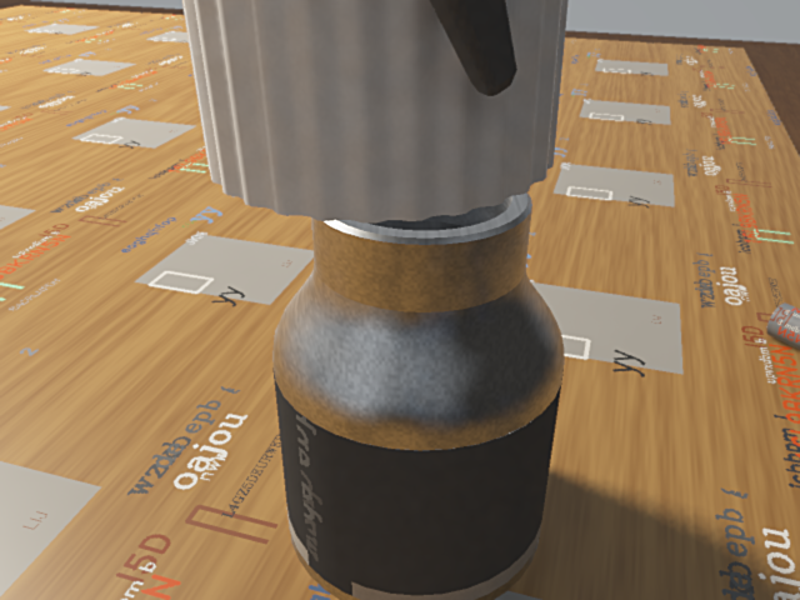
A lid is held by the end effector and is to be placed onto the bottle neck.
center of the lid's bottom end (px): (381, 153)
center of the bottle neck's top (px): (421, 193)
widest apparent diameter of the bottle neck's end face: 213 px
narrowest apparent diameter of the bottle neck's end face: 79 px
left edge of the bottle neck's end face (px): (315, 192)
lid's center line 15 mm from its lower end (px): (378, 57)
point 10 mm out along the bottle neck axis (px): (422, 149)
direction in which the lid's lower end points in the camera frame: [0.02, 0.86, 0.50]
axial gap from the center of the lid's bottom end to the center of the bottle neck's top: 22.4 mm
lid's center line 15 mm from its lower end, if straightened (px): (381, 56)
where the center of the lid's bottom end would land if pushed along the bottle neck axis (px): (382, 276)

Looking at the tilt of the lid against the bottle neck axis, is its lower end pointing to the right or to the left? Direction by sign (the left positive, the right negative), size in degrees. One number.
-1

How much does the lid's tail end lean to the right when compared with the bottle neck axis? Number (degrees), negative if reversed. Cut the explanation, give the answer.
-1

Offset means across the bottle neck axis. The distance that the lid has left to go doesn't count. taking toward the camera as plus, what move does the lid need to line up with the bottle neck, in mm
-39.8 mm

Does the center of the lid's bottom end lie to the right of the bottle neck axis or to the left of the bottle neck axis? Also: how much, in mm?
7.4 mm left

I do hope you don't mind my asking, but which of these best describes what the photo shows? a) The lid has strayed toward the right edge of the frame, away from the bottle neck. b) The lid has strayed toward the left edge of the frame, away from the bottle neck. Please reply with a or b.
b
